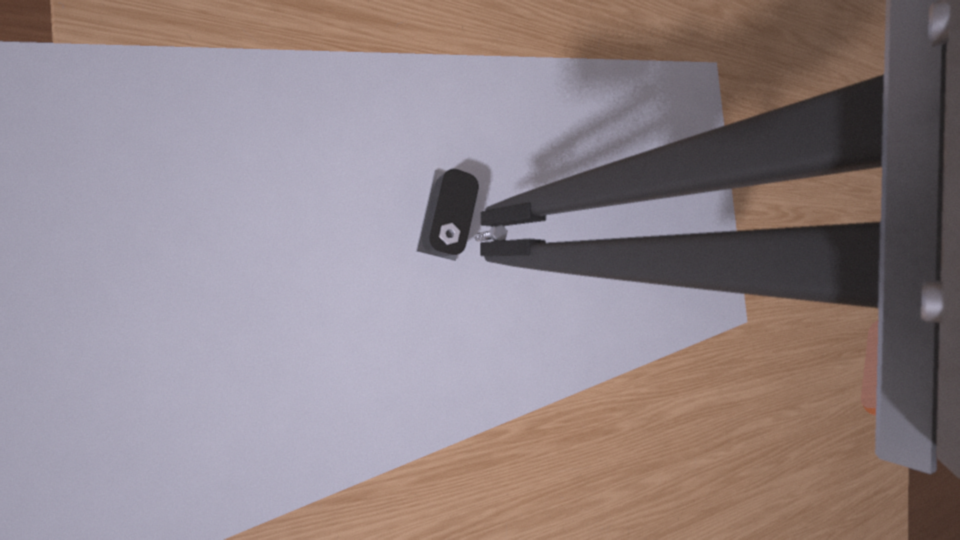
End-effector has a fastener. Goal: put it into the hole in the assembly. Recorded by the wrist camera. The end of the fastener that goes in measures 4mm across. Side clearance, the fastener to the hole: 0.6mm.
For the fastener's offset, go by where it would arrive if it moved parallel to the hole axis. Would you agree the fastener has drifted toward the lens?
Yes

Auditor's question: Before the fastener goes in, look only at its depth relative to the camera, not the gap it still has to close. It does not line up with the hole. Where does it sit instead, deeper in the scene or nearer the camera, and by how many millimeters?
Nearer the camera, 2.3 mm

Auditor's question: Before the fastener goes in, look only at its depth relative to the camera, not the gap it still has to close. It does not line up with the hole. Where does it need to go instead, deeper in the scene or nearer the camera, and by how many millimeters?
Deeper in the scene, 2.3 mm

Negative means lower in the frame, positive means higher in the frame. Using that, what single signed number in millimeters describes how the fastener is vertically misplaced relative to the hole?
-5.2 mm
